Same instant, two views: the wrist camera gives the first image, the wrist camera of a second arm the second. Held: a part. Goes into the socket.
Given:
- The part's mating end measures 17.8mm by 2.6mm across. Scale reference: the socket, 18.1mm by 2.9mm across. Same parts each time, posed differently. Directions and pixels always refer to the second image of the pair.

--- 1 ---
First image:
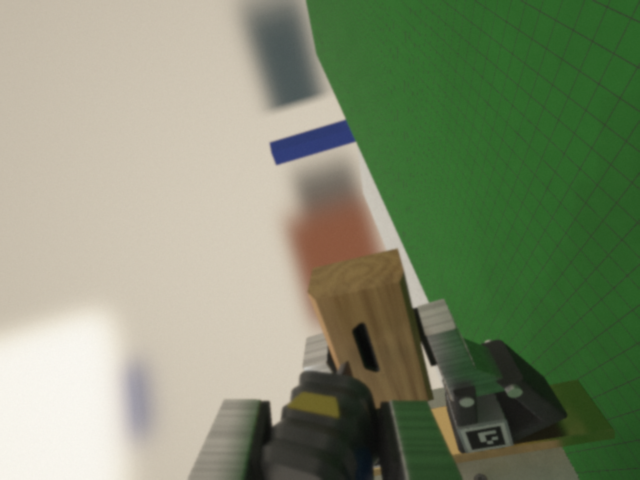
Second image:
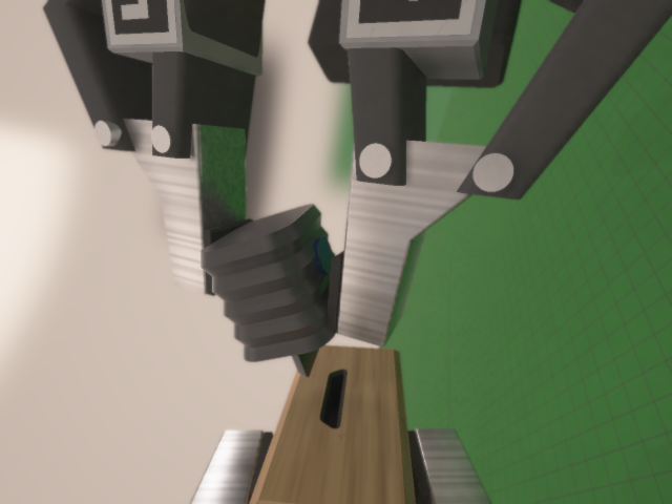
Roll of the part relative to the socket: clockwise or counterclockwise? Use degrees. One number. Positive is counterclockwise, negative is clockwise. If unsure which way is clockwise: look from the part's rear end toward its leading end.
-3

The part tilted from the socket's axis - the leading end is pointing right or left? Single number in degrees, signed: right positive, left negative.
18

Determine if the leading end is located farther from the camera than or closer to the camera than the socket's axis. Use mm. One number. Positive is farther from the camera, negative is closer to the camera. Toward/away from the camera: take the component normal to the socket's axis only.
0.2

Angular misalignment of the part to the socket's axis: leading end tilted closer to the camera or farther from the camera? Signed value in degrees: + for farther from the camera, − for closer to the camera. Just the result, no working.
-2

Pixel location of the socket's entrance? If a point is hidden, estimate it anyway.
[334, 395]

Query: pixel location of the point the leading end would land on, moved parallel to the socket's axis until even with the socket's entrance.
[314, 395]

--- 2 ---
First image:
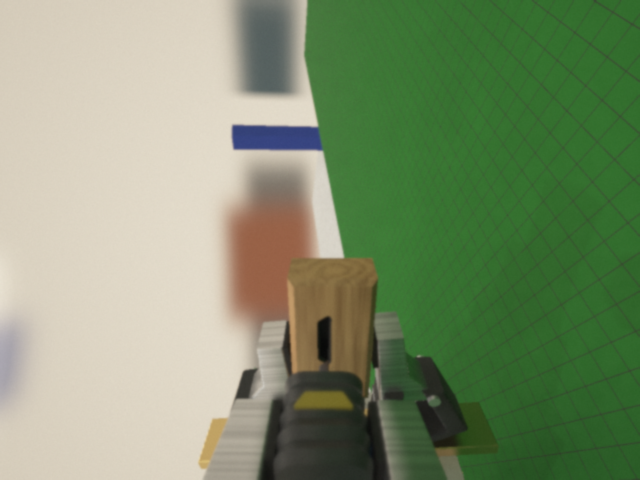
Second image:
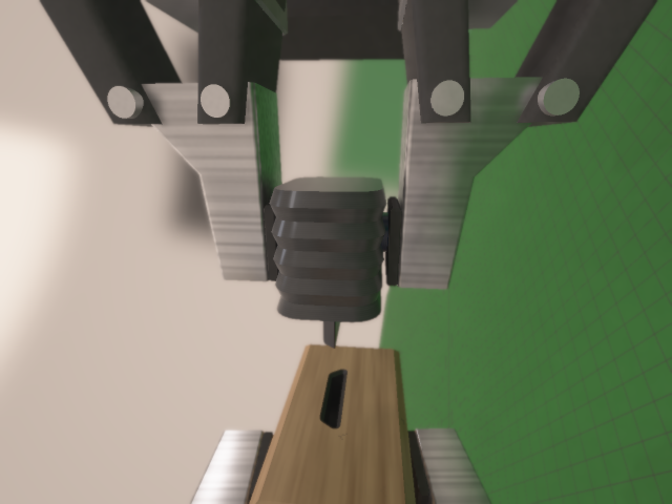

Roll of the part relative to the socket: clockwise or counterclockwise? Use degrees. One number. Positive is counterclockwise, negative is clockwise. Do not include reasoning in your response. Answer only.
0

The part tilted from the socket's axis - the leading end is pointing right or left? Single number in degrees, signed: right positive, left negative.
0

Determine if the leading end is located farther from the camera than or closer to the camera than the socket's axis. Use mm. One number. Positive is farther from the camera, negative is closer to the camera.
0.0

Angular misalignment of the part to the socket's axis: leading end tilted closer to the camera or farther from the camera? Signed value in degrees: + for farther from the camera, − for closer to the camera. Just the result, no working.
0

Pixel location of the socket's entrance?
[334, 395]

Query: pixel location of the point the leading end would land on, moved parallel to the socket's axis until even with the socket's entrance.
[334, 395]
